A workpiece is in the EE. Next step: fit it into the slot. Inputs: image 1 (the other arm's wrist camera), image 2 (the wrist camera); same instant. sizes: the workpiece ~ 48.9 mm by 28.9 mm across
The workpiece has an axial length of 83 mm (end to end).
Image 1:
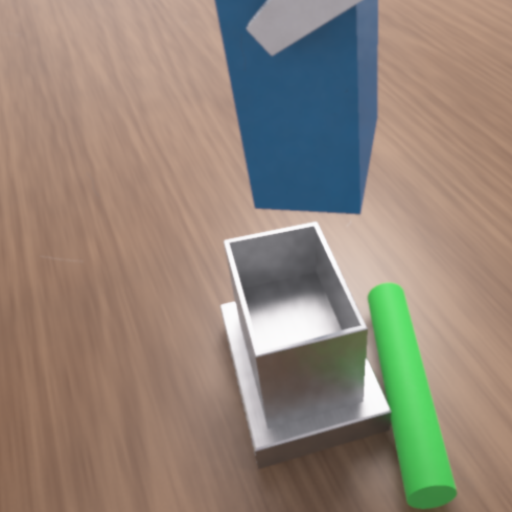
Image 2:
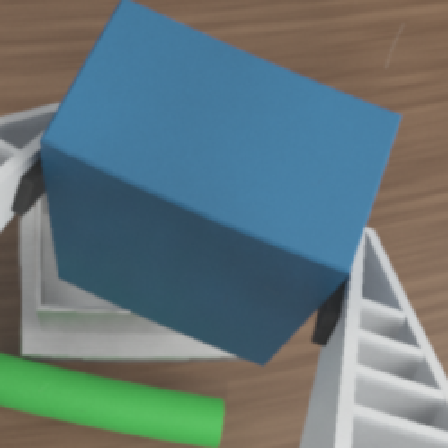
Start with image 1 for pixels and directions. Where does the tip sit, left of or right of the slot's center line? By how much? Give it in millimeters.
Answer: 12 mm right

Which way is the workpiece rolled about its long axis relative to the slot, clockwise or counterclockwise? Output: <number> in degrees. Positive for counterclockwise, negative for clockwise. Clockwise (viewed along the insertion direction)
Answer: -26

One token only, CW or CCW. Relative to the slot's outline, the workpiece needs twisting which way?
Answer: CCW

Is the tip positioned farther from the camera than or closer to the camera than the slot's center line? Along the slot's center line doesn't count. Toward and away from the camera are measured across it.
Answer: farther

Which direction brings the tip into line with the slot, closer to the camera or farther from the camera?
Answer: closer

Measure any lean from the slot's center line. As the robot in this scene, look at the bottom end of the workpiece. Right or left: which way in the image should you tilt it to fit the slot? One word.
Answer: left

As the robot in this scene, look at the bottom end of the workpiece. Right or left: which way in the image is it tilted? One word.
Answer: right

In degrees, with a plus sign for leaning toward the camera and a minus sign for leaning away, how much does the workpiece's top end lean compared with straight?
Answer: +2°

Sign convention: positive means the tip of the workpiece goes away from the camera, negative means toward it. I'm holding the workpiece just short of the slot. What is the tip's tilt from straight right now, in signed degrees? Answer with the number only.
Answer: 2
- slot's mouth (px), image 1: (289, 280)
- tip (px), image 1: (321, 160)
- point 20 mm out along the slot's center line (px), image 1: (285, 233)
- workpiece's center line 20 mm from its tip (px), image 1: (316, 98)
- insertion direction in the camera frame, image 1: [0.00, 0.72, 0.70]
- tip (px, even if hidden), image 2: (183, 270)
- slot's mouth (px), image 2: (137, 250)
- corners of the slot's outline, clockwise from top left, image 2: (40, 191), (228, 196), (238, 305), (41, 304)
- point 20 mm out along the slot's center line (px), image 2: (142, 232)
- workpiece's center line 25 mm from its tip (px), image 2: (192, 240)
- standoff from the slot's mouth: 39 mm
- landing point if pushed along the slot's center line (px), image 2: (168, 300)
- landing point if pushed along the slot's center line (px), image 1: (324, 257)

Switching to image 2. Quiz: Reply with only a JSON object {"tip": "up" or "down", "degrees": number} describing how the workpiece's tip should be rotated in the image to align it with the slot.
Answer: {"tip": "up", "degrees": 3}

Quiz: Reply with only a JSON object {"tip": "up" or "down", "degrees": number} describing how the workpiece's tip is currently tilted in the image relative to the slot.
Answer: {"tip": "down", "degrees": 3}
